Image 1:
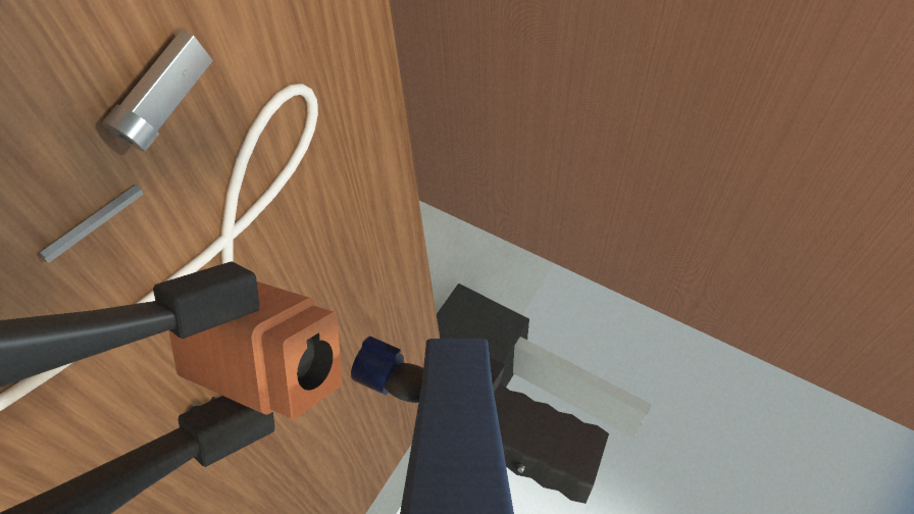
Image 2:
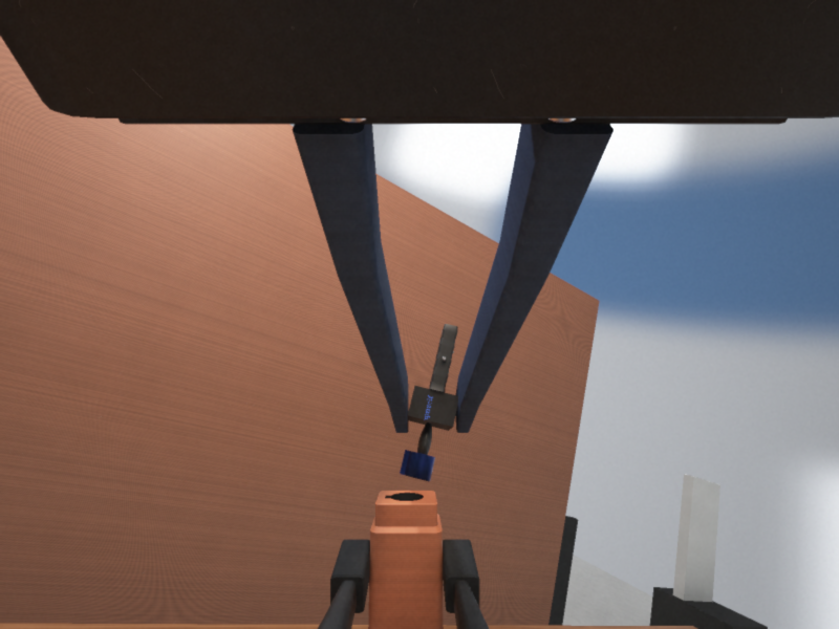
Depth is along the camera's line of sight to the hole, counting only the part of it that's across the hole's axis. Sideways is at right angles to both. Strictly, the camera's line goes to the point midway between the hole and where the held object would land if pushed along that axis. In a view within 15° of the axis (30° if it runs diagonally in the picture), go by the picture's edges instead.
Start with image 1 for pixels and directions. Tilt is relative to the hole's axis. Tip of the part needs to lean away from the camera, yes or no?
Yes
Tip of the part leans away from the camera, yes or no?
No
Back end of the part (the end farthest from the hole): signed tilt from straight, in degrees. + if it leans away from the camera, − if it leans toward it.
16.4°
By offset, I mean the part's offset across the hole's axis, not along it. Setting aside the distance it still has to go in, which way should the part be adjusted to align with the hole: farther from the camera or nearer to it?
Nearer
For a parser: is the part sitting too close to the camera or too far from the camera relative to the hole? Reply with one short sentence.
It is too far from the camera.
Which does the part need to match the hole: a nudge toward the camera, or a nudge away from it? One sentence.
It needs a nudge toward the camera.
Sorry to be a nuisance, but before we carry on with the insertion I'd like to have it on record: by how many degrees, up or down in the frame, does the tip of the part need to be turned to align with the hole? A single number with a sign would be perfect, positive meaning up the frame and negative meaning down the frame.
-4.2°
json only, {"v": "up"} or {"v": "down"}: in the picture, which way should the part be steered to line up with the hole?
{"v": "down"}
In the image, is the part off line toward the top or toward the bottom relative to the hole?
Toward the top
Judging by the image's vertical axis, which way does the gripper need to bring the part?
Down
